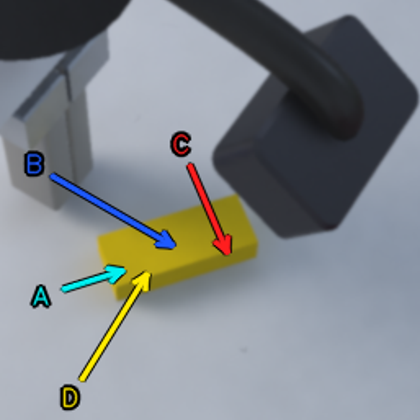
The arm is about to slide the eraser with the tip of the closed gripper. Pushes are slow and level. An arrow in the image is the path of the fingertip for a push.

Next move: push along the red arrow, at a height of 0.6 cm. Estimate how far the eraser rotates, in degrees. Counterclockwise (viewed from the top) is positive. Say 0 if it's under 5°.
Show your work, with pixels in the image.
The push goes from [190, 165] to [227, 251].
In the image, it goes mostly down.
The center of mass is at [177, 247].
The push's line passes right of the center of mass.
Pushing down, right of the center of mass, turns it clockwise.
Answer: -53
